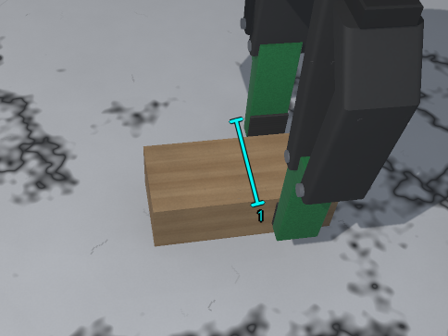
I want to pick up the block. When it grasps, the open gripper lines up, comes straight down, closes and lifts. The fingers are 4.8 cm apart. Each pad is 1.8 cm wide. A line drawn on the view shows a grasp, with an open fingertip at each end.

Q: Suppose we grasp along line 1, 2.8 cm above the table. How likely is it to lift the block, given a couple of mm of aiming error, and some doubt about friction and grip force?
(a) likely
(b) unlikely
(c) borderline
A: b
